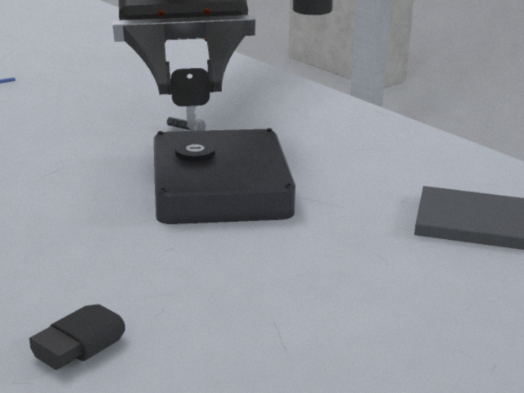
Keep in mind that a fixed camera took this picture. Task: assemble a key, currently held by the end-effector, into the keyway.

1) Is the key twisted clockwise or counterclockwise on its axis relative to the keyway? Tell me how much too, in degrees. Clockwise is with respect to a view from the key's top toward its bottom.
Hard to tell from this view: somewhere between 36 degrees clockwise and 10 degrees counterclockwise. A closer look or another angle would help.
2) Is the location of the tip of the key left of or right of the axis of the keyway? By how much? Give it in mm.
1.7 mm left
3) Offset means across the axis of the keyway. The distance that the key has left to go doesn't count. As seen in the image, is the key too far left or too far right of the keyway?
Too far left
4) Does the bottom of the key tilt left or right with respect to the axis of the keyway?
Right
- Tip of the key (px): (192,129)
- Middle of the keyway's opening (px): (195,147)
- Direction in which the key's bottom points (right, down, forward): [0.01, 0.90, 0.43]
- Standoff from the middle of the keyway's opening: 15.8 mm
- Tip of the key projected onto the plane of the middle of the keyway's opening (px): (192,149)
